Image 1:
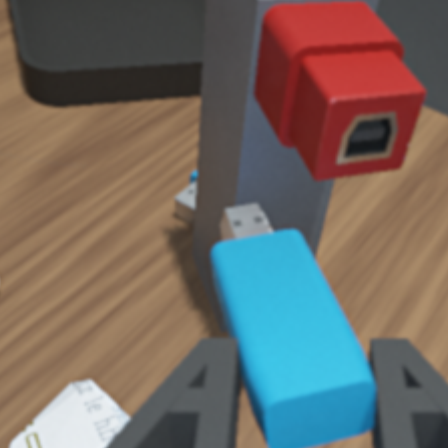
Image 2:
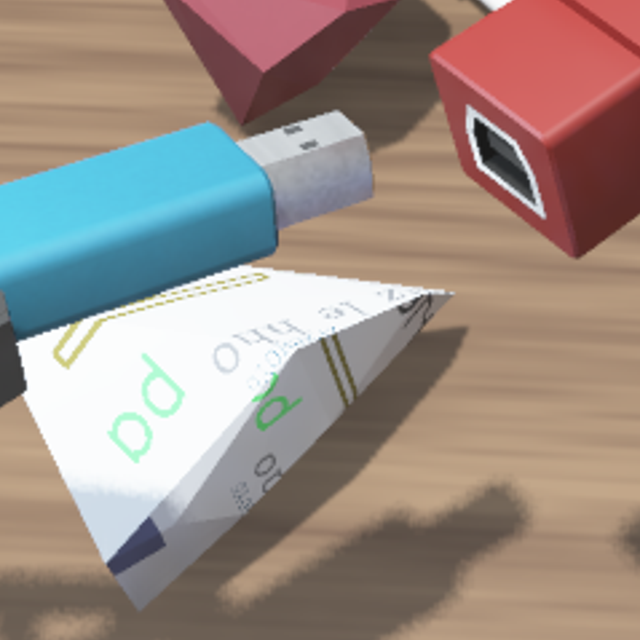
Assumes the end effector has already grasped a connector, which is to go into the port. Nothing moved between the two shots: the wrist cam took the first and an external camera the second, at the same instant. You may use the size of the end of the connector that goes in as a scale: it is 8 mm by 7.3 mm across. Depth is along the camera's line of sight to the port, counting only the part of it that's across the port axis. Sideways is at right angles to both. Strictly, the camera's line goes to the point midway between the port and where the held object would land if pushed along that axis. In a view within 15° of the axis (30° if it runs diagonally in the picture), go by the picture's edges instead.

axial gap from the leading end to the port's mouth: 3.8 mm
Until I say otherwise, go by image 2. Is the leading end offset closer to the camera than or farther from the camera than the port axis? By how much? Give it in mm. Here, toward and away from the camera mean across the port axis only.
farther, 25.2 mm
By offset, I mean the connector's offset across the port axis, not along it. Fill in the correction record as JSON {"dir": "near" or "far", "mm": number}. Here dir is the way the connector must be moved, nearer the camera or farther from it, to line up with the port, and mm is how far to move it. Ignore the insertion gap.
{"dir": "near", "mm": 25.2}
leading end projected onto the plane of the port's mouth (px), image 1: (236, 209)
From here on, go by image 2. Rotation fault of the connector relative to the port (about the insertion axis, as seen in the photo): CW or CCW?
CCW
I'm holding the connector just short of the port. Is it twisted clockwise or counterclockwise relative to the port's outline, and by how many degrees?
Counterclockwise, 7.1 degrees.
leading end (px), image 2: (354, 150)
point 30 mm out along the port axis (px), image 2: (240, 339)
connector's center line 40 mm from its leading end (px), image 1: (305, 377)
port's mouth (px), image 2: (502, 158)
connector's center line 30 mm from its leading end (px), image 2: (67, 243)
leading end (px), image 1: (243, 223)
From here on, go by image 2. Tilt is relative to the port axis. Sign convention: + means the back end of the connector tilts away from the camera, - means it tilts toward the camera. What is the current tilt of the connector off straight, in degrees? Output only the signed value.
-6.0
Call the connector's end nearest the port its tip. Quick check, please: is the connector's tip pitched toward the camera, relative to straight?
No
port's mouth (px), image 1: (369, 137)
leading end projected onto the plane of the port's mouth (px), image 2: (385, 130)
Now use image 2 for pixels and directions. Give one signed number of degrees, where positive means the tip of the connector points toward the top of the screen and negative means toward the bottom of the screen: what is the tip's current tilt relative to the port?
-15.2
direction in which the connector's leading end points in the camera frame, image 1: [-0.26, -0.52, 0.81]
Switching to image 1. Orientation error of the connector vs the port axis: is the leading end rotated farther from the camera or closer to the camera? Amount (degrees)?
farther, 16.2°
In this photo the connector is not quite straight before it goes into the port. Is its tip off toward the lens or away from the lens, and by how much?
Away from the lens, 16.2°
